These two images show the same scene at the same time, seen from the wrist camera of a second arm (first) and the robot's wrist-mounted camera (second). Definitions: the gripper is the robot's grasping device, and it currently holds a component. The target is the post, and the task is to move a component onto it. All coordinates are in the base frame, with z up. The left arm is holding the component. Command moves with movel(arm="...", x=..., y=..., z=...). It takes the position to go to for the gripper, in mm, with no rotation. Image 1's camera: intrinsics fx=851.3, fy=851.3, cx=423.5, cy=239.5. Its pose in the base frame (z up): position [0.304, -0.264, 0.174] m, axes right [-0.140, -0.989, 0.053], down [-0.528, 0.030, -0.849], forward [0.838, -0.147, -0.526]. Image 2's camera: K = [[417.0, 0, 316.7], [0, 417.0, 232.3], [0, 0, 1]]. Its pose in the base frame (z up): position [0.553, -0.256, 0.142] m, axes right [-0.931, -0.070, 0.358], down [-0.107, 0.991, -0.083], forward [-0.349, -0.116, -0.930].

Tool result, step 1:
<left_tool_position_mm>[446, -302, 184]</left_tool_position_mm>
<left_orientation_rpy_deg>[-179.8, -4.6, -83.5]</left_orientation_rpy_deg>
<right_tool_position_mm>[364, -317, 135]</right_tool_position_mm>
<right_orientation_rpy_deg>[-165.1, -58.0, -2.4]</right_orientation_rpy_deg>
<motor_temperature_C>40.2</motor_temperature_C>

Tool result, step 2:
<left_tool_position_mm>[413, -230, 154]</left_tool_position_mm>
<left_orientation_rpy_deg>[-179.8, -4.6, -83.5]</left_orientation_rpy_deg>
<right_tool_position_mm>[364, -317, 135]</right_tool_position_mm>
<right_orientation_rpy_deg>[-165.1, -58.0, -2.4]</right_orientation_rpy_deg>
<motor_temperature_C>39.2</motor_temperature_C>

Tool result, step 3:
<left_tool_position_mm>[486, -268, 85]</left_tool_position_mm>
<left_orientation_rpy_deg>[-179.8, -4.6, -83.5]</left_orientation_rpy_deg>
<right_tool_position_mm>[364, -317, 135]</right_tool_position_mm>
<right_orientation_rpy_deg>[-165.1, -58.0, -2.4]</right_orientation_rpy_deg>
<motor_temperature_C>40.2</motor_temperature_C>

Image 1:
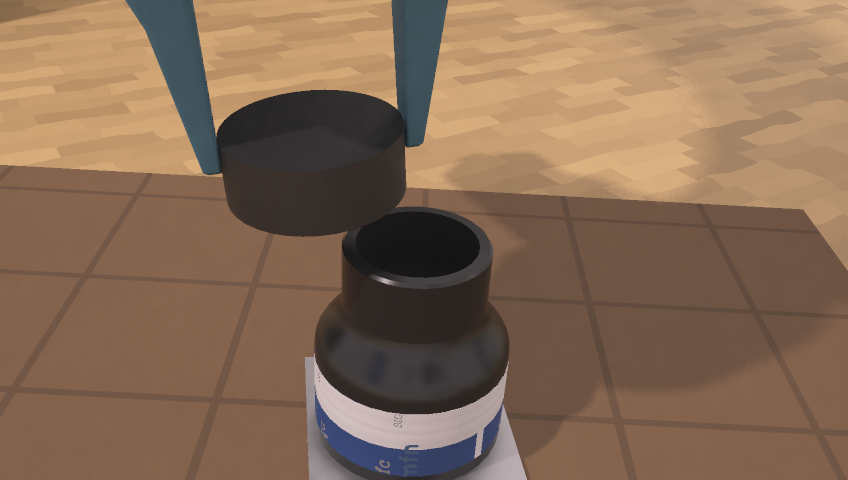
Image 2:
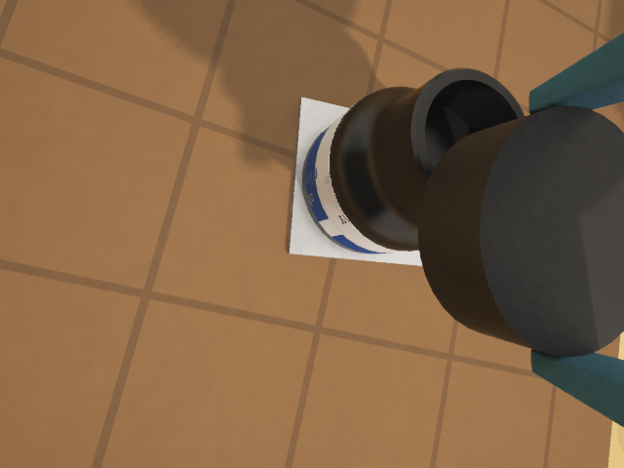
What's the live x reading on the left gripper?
486 mm
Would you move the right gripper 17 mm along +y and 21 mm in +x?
movel(arm="right", x=385, y=-300, z=135)
